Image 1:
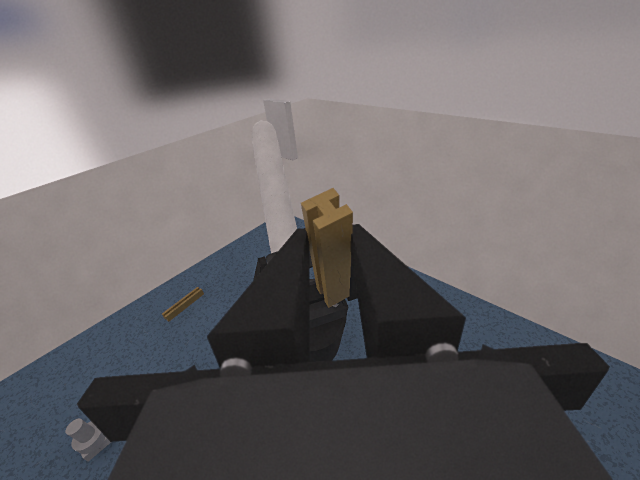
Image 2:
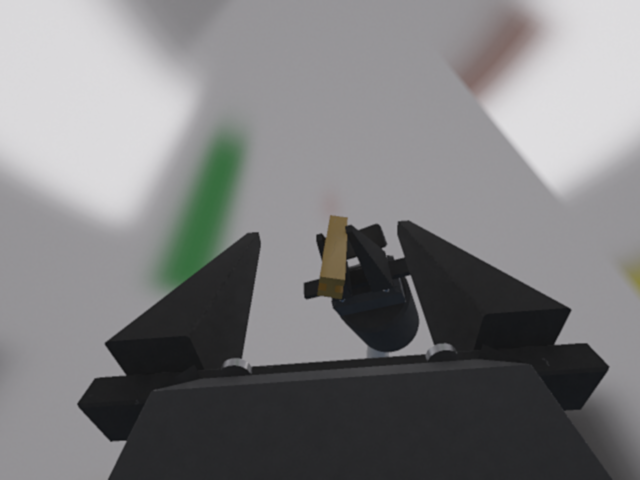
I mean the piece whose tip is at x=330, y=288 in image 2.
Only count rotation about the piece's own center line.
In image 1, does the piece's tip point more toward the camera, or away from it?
Away

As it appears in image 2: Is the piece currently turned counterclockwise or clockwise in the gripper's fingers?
Clockwise

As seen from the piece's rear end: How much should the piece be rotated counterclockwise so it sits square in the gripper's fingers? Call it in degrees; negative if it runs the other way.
-27

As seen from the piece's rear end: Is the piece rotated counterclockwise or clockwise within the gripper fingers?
Counterclockwise

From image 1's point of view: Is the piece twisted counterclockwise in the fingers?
Yes
